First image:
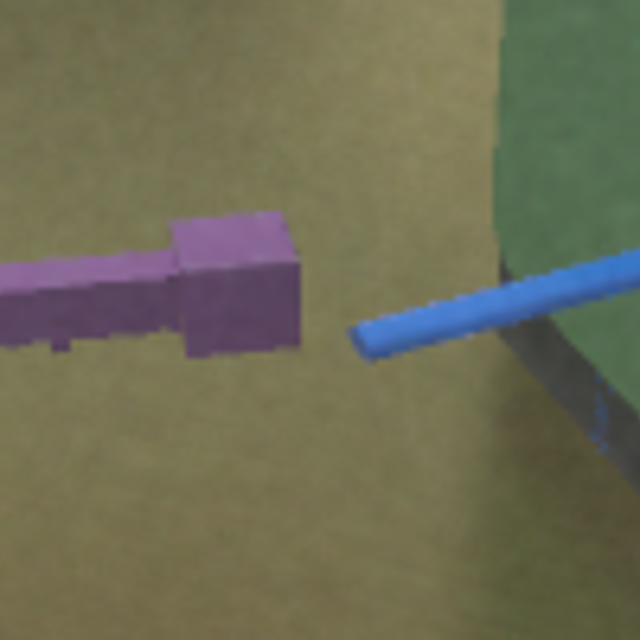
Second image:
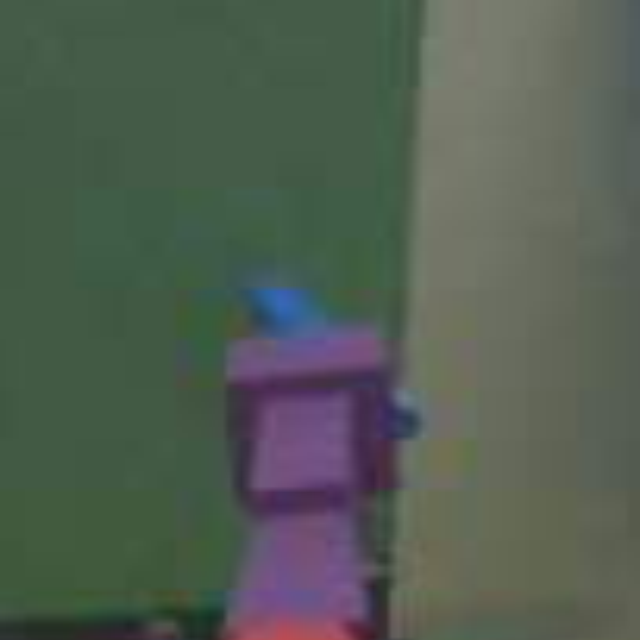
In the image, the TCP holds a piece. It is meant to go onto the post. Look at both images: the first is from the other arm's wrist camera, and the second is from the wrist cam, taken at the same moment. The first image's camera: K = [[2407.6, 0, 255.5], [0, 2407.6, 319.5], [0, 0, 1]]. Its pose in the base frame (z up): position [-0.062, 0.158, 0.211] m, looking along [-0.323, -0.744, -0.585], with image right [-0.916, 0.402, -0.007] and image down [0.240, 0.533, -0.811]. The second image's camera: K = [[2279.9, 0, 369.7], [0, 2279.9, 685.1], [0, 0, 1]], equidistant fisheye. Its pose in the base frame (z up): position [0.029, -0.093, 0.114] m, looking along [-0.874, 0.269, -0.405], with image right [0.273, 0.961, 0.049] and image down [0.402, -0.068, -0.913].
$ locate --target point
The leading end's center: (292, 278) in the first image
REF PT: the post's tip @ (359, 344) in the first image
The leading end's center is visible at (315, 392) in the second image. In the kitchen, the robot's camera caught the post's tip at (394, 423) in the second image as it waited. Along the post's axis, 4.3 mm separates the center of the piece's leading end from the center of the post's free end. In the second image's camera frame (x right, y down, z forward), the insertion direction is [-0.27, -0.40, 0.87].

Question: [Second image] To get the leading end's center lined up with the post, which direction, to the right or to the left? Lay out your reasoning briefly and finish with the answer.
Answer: Leading end at (315, 392), post at (394, 423)
Gap along the axis ≈ 4.3 mm
Pushed straight on, it lands at (302, 378)
Its miss has a component of 91.7 px to the left
Scale that way ≈ 10.84 px/mm
Offset = 91.7 / 10.84 = 8.5 mm
Answer: Right
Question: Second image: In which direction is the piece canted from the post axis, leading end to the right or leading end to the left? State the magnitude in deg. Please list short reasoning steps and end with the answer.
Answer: Leading end at (315, 392)
50 mm back along its center line: (298, 615)
If it were straight, that would be at (502, 605)
The difference has a component of 197.5 px to the left
At about 14.46 px/mm, that's 197.5 / 14.46 = 13.7 mm
Its rear end leans asin(13.7 / 50) = 16° that way, so its leading end points to the right
Answer: 16 deg right
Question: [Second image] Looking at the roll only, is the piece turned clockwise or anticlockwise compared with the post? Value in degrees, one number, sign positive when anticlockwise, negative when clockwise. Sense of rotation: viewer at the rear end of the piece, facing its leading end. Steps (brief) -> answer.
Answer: Across its leading end, its midline runs from (237, 400) to (392, 383)
Matched to the post, that would run from (237, 388) to (392, 395)
So it's rolled about 9° anticlockwise
Answer: 9
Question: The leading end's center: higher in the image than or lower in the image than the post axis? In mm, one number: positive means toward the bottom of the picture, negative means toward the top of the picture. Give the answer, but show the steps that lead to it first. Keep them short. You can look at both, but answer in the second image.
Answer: Leading end at (315, 392), post at (394, 423)
Gap along the axis ≈ 4.3 mm
Pushed straight on, it lands at (302, 378)
Its miss has a component of 53.5 px toward the top of the picture
Scale that way ≈ 10.66 px/mm
Offset = 53.5 / 10.66 = 5.0 mm
Answer: -5.0
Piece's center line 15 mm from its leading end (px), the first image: (158, 291)
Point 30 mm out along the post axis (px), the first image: (105, 413)
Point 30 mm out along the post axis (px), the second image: (502, 538)
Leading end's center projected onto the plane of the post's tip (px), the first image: (326, 269)
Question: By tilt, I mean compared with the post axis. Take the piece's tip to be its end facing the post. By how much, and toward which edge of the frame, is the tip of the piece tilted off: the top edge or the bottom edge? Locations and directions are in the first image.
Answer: 9° toward the bottom edge
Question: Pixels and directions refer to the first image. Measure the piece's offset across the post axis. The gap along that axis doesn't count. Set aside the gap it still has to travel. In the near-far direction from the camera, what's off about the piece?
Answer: It's too far from the camera.
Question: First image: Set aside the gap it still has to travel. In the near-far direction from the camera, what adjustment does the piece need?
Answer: Move it nearer the camera.
